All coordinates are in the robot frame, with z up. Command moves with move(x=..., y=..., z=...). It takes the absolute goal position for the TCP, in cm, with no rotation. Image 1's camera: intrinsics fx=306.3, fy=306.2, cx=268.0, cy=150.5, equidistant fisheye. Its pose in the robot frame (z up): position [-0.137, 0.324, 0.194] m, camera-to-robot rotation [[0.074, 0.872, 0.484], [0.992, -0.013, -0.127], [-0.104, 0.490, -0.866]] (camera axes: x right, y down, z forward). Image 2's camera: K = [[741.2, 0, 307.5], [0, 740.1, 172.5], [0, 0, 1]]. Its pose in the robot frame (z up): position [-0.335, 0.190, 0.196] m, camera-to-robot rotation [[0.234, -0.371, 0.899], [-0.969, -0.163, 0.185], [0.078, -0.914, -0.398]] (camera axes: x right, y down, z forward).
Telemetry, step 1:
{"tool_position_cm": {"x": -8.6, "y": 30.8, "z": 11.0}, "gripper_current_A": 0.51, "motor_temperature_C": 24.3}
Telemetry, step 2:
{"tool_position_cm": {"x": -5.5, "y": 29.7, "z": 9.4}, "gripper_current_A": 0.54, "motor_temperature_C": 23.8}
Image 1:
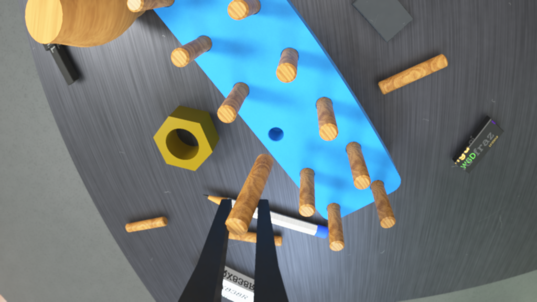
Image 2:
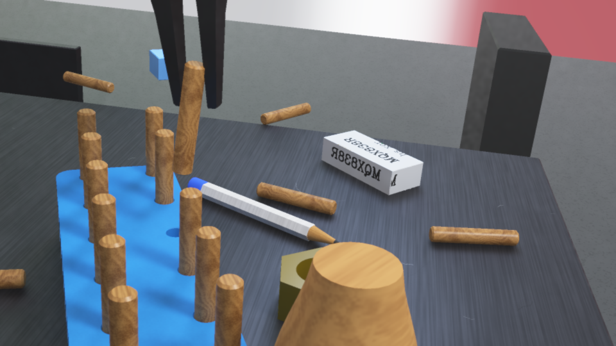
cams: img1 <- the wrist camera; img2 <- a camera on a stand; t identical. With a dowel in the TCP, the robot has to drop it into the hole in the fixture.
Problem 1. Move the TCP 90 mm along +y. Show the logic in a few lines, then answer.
Now at {"x": -5.5, "y": 29.7, "z": 9.4}
Move by {"x": 0.0, "y": 9.0, "z": 0.0}
x: -5.5 + 0.0 = -5.5
y: 29.7 + 9.0 = 38.7
z: 9.4 + 0.0 = 9.4
=> move(x=-5.5, y=38.7, z=9.4)
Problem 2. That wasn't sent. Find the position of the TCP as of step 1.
{"x": -8.6, "y": 30.8, "z": 11.0}
